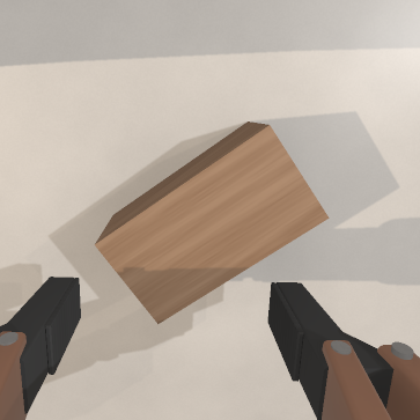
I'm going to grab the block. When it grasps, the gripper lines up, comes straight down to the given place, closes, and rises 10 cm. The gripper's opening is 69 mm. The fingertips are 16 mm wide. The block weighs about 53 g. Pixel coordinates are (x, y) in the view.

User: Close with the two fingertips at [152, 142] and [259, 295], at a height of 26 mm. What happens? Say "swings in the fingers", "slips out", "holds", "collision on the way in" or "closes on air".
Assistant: holds
